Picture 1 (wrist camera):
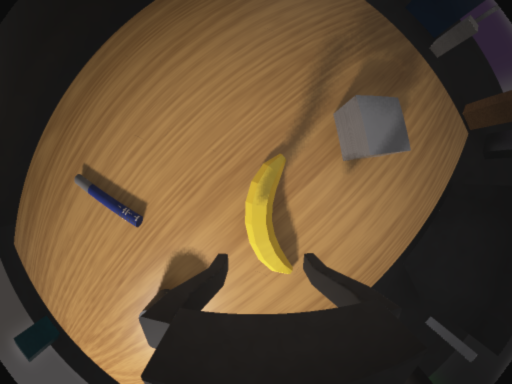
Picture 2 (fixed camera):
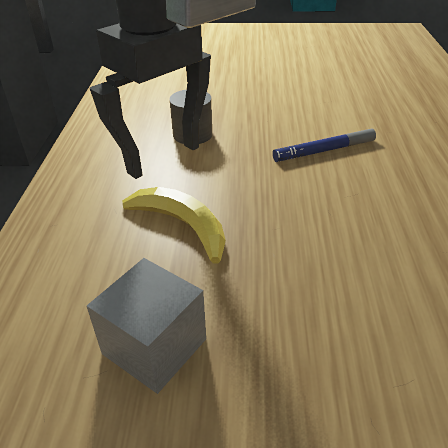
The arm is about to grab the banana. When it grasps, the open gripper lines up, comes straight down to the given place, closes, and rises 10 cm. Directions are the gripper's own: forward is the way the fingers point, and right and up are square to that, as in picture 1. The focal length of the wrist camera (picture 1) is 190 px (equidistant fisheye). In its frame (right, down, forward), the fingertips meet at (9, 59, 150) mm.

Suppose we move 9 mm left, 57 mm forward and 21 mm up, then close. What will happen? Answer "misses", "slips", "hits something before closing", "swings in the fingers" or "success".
success

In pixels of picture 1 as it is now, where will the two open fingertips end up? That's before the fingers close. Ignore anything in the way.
(226, 223) and (284, 224)
